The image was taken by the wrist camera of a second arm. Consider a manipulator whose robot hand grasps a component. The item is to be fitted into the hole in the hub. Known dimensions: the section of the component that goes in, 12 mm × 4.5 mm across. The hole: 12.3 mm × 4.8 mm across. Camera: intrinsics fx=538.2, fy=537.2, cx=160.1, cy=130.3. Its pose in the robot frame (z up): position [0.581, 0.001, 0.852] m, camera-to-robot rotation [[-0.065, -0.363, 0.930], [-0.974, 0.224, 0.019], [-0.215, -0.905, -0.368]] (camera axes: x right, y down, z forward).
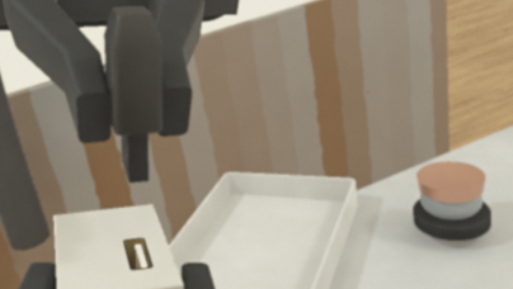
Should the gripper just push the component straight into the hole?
Yes. It's lined up and straight, so push it straight in.

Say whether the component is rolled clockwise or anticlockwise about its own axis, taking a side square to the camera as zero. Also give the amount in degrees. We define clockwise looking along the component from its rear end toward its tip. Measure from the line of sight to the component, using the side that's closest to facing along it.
anticlockwise, 9 deg

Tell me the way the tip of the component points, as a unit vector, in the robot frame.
[0.01, 0.21, -0.98]

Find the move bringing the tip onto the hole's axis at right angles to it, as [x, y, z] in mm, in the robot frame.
[0.1, 0.0, 0.0]
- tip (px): [134, 170]
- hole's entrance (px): [137, 253]
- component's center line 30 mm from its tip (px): [131, 41]
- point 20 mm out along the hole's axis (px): [135, 181]
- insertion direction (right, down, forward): [0.01, 0.92, 0.38]
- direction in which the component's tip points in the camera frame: [0.00, 0.93, 0.38]
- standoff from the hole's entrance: 22.6 mm
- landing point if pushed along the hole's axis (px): [137, 253]
